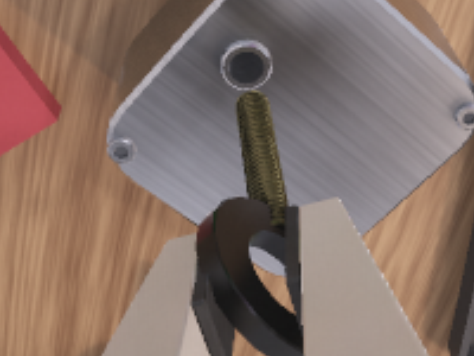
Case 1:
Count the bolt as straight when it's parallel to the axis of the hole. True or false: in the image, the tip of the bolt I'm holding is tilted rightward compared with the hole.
False

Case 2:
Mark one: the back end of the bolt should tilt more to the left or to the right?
left

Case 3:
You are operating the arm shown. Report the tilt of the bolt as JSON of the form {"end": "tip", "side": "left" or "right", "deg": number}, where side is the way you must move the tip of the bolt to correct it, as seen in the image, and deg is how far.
{"end": "tip", "side": "right", "deg": 3}

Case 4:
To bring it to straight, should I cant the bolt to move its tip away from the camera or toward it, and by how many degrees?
Tip away from the camera, 8°

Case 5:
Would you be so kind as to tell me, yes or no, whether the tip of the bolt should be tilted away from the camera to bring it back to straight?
Yes

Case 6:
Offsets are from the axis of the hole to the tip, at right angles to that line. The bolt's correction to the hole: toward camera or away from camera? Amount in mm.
Toward camera, 2.6 mm.

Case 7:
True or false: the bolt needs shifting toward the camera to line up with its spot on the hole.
True

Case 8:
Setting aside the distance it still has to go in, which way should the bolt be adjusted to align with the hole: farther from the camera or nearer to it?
Nearer
